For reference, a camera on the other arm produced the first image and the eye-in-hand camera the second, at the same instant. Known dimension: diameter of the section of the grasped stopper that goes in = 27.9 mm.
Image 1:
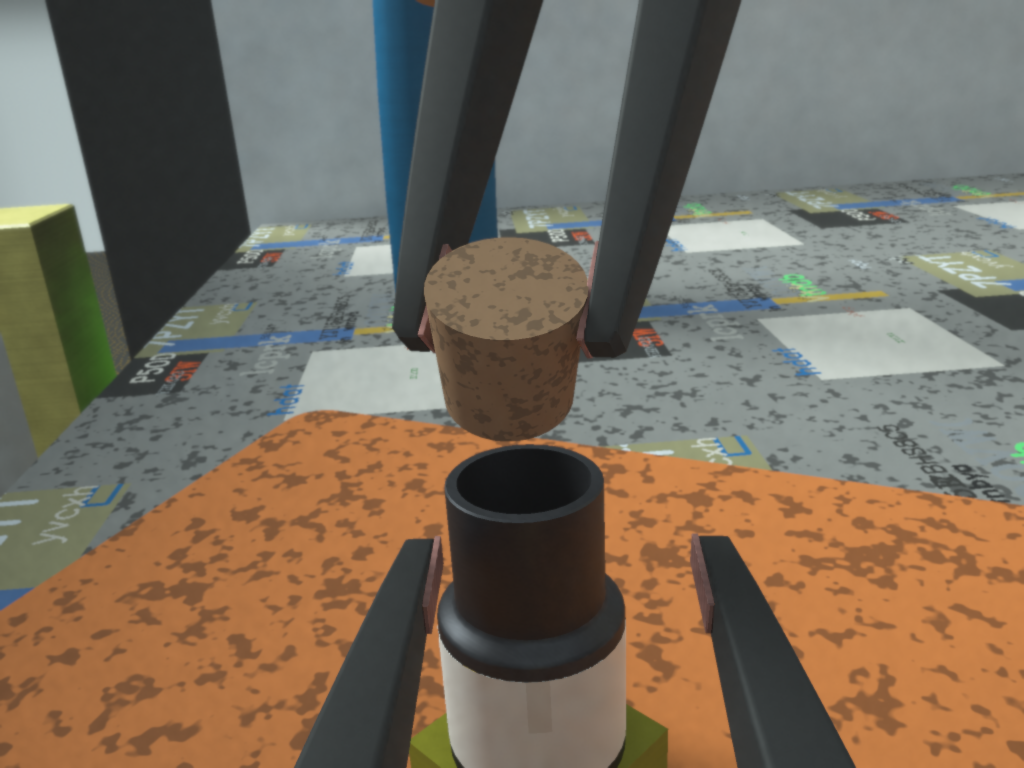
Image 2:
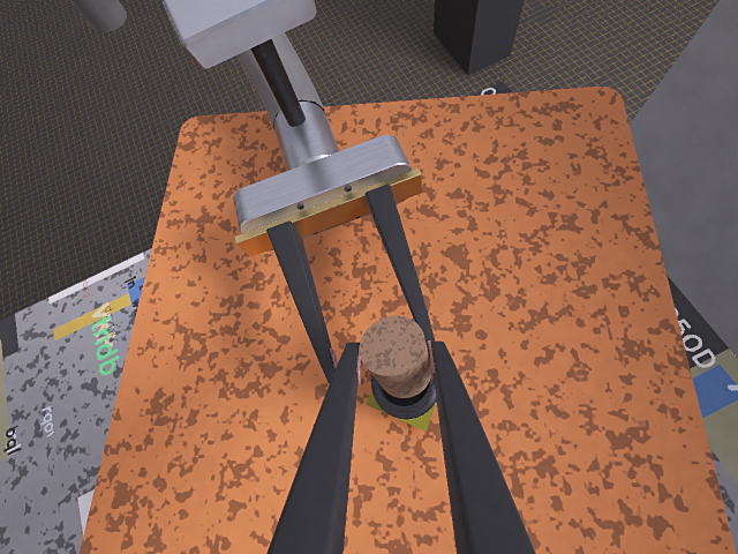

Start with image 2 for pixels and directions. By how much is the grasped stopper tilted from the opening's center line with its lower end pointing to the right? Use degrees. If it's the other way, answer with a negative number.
9.7
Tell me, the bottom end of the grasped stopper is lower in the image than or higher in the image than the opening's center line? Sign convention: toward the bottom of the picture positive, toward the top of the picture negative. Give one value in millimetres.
-1
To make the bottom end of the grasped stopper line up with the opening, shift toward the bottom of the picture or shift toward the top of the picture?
down
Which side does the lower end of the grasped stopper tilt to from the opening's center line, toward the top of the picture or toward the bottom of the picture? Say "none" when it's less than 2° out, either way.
down
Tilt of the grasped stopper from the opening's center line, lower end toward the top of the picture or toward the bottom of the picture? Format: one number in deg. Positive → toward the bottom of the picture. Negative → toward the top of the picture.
19.9
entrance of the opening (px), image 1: (523,478)
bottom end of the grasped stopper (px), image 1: (509,393)
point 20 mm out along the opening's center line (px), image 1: (519,391)
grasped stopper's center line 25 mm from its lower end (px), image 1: (506,296)
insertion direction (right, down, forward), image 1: [0.06, 0.92, 0.39]
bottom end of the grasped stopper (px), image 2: (404,372)
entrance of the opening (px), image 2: (403,378)
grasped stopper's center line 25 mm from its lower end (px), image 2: (392,347)
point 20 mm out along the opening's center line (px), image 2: (401,374)
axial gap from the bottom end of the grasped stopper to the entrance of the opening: 20 mm
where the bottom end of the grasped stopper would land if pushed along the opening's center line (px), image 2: (406,375)
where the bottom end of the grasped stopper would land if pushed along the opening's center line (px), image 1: (514,480)
